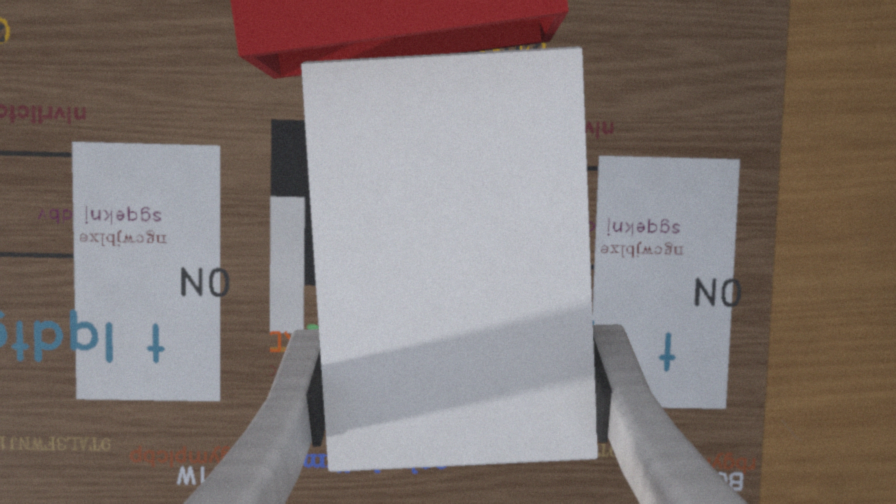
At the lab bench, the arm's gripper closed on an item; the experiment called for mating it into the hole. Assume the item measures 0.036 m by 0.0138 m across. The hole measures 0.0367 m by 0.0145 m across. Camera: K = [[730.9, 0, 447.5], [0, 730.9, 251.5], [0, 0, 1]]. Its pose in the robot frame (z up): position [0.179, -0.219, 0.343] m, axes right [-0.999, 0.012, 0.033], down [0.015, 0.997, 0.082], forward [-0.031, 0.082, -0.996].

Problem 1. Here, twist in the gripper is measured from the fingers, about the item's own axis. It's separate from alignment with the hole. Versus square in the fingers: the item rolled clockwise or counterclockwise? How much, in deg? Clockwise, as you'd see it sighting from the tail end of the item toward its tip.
0°

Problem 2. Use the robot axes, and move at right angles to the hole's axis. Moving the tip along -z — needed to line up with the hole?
no

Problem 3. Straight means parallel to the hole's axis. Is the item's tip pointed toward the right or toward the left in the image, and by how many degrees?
Toward the right, 4°

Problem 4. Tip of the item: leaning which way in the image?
Right

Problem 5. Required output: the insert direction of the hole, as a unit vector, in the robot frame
[0.12, -0.99, -0.01]

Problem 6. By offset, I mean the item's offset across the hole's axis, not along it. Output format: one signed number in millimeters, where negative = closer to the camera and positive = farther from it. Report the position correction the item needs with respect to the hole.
-5.4

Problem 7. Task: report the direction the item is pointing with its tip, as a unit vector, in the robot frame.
[0.04, -1.00, -0.01]

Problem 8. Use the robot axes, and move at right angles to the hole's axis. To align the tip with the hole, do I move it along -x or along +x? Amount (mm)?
4.4 mm +x

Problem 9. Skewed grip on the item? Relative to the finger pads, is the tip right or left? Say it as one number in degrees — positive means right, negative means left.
-2
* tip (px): (442, 63)
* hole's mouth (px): (407, 48)
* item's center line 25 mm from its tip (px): (451, 244)
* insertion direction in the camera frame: [-0.13, -0.99, -0.07]
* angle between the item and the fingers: 70°
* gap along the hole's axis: 1.5 mm
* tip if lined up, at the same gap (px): (409, 60)
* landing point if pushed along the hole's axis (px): (440, 52)
